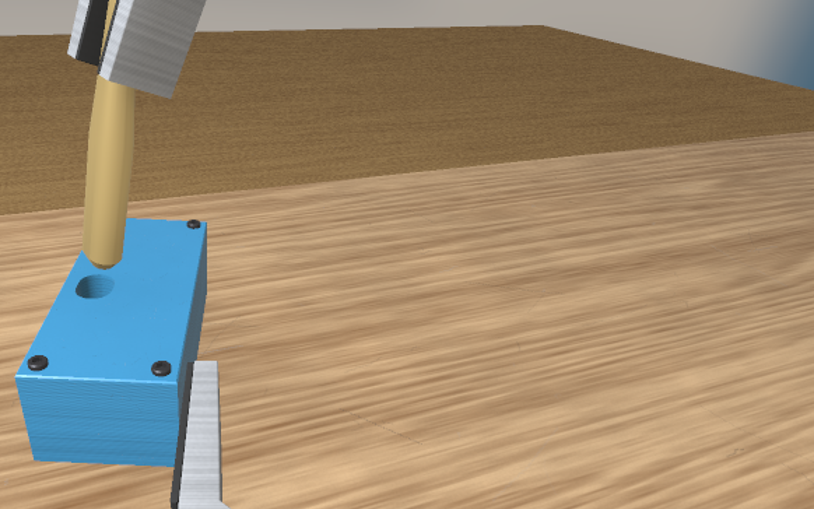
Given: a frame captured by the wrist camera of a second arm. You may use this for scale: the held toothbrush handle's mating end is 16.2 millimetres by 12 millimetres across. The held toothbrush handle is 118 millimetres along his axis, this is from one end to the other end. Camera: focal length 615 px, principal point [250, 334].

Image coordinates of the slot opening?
[95, 286]
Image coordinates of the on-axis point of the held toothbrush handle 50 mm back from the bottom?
[112, 126]
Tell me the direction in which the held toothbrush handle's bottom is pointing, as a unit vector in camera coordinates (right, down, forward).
[-0.21, 0.78, 0.59]
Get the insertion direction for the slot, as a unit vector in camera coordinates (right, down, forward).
[-0.04, 0.82, 0.58]
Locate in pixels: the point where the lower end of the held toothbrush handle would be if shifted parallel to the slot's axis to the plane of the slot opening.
[103, 285]
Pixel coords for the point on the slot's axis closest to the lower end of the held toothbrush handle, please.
[92, 262]
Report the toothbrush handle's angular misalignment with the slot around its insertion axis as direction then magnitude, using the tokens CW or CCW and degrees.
CCW 40
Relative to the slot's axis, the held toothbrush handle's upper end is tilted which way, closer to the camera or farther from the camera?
Closer
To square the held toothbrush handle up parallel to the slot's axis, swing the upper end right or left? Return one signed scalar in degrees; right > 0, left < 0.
-9
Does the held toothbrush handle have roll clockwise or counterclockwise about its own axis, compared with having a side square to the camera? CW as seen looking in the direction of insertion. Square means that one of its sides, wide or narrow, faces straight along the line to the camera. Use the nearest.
Counterclockwise
